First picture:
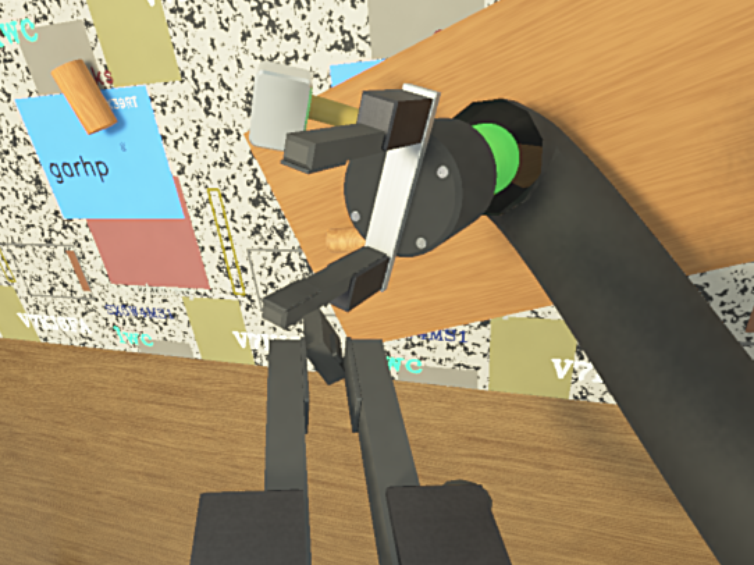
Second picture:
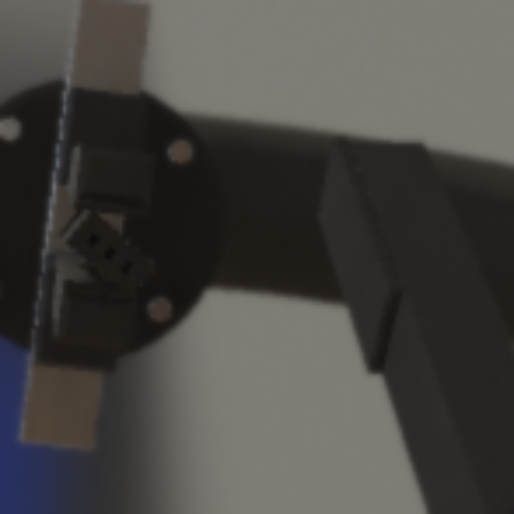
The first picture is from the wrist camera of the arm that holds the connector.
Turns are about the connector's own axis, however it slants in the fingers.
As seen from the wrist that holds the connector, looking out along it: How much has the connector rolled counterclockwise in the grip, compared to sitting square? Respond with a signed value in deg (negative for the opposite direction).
32
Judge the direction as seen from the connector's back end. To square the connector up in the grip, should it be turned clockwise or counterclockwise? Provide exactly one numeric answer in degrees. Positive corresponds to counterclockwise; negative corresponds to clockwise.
-32
